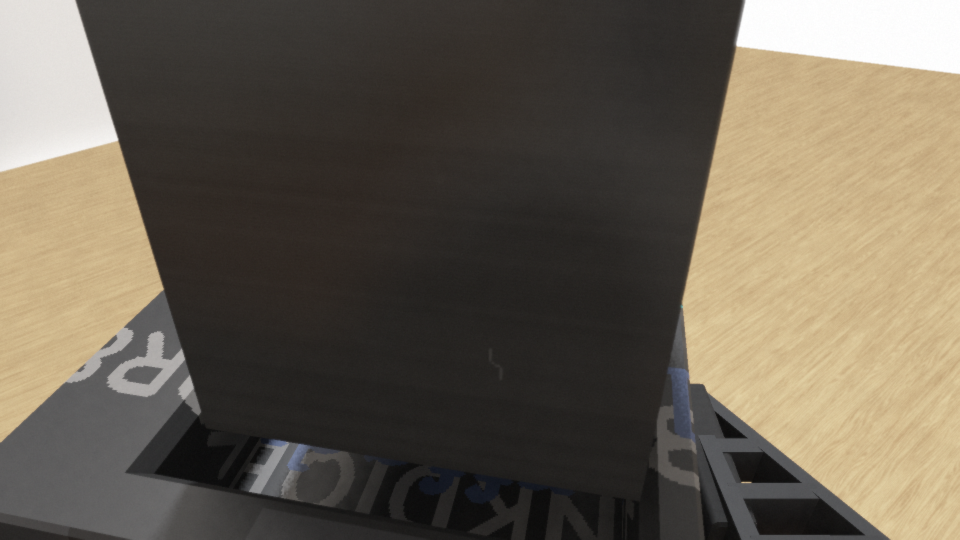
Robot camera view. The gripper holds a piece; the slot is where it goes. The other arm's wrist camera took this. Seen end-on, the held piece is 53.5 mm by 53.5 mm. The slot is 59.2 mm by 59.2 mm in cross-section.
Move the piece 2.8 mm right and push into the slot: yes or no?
No. That move goes the wrong way. Shift the piece 2.8 mm left. Then slide it straight in.

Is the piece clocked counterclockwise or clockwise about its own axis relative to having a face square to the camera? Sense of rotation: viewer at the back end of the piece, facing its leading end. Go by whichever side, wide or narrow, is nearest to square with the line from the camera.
Clockwise
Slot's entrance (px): (441, 345)
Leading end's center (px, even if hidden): (460, 332)
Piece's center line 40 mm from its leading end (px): (457, 68)
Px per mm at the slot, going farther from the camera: 4.2
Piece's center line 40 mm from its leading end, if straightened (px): (457, 68)
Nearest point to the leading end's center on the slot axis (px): (441, 338)
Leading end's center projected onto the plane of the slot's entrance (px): (460, 338)
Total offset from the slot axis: 3.2 mm
